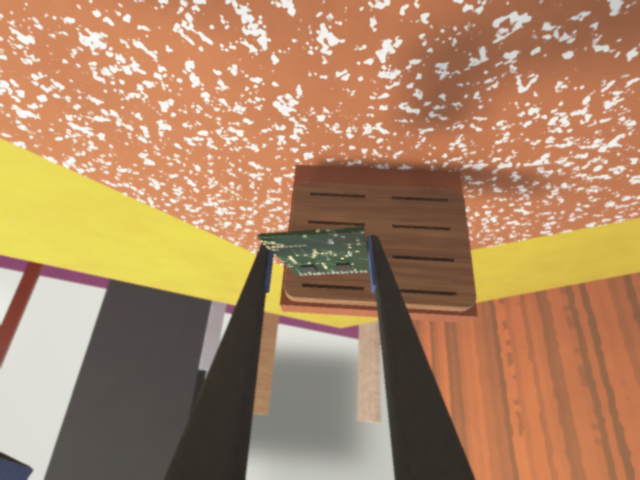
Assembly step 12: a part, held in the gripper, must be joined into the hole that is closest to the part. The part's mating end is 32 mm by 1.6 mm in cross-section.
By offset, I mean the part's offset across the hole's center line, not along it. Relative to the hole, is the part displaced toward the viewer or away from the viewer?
Toward the viewer

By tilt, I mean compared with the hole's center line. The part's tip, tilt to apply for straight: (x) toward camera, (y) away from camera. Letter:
x

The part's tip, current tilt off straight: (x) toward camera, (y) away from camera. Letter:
y

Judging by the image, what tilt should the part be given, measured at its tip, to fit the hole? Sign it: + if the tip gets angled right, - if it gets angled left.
-8°

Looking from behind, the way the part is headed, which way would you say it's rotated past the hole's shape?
Counterclockwise.
